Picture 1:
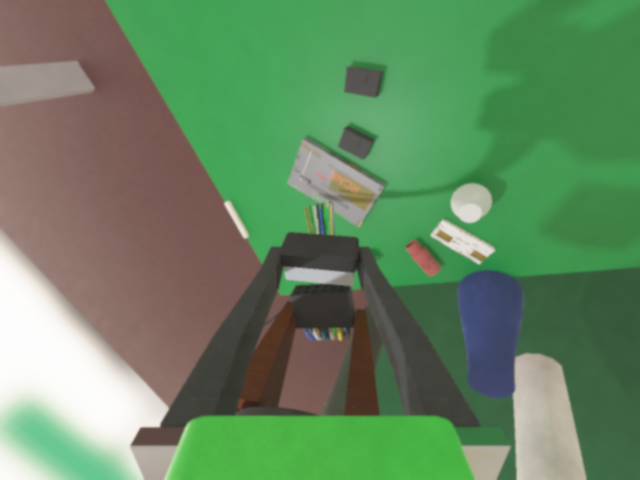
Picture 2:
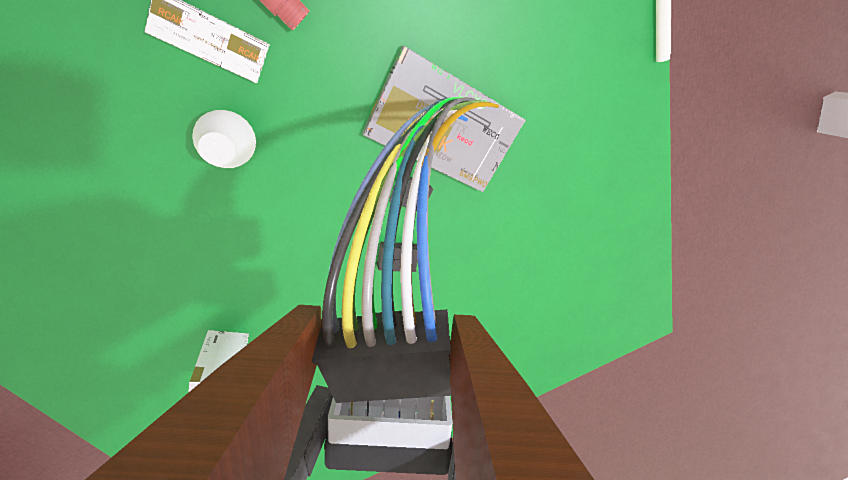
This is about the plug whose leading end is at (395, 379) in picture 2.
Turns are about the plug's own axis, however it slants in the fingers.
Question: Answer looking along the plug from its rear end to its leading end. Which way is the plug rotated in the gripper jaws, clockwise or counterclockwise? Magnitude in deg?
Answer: Counterclockwise, 2°
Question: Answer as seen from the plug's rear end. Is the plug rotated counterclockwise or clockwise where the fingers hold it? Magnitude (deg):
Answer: Counterclockwise, 2°
